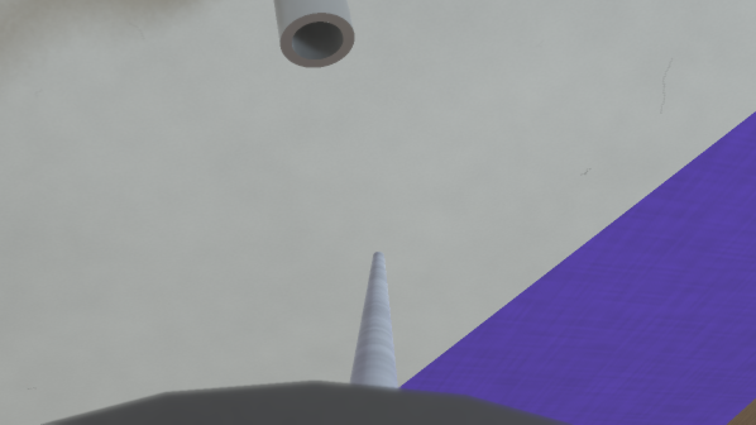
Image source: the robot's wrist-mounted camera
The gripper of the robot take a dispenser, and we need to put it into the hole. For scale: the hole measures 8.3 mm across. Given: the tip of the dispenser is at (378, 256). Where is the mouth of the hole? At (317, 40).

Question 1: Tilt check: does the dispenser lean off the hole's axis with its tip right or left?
right

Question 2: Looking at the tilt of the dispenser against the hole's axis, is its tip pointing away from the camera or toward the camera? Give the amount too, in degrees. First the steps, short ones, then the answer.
If it were straight, the dispenser would be seen about 55° from end-on
It's seen about 38° from end-on
Its rear end leans 55 - 38 = 17° toward the camera, so its tip points away from the camera
So: away, 17 degrees
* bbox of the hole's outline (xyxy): [291, 21, 343, 59]
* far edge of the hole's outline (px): (321, 59)
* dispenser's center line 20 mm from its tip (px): (374, 362)
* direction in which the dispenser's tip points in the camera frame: [0.01, -0.47, 0.88]
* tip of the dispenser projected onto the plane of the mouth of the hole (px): (335, 40)
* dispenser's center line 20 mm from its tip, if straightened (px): (405, 391)
